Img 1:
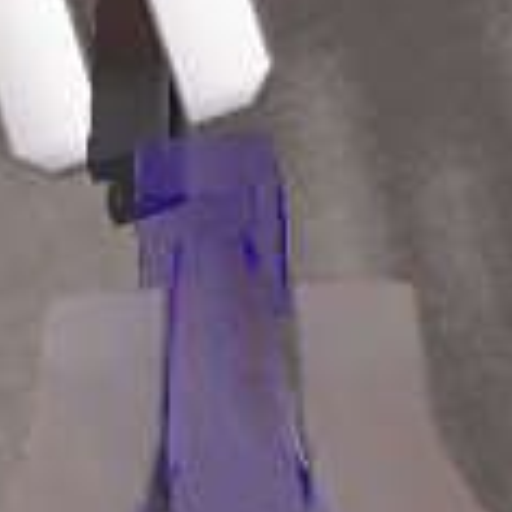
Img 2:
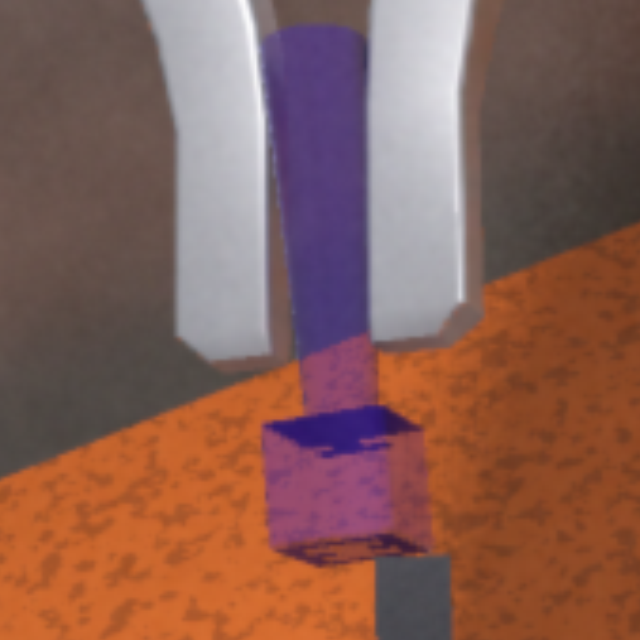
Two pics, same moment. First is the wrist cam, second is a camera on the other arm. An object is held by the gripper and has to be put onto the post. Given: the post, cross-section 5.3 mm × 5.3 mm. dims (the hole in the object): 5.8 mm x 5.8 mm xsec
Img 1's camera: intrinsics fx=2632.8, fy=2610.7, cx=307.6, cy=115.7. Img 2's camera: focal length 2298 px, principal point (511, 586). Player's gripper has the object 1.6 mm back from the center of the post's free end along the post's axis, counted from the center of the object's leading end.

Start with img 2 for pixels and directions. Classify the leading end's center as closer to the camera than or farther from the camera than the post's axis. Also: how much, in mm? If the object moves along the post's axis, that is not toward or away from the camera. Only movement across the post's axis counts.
Farther, 2.0 mm
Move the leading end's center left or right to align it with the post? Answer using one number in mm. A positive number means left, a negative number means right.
-4.3
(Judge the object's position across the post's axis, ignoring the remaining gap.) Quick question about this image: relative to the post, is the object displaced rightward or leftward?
It's displaced leftward.
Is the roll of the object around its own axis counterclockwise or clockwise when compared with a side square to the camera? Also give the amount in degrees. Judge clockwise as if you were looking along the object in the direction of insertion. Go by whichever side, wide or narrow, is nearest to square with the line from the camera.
Clockwise, 20 deg
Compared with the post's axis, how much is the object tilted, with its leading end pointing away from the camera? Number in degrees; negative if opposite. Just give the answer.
+2
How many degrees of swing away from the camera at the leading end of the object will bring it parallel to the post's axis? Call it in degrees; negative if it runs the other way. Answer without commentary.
-2
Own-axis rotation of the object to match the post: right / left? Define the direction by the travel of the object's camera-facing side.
Right
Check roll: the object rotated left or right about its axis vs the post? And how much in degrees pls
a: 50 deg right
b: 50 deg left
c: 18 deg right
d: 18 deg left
d
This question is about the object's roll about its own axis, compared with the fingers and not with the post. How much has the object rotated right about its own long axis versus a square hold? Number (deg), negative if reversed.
0
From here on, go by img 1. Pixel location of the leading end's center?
(207, 197)
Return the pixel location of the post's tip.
(137, 184)
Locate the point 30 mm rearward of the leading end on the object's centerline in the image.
(230, 418)
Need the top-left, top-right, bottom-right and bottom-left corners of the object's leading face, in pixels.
(132, 138), (274, 129), (280, 255), (141, 264)
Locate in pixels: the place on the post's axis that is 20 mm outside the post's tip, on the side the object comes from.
(133, 338)
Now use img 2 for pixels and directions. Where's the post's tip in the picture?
(413, 564)
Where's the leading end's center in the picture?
(353, 551)
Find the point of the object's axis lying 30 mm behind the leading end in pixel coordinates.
(321, 155)
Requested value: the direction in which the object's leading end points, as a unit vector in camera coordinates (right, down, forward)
[0.09, 0.98, -0.16]
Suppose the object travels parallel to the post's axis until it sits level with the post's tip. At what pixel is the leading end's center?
(353, 572)
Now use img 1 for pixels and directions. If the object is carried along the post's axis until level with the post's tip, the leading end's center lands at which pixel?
(206, 186)
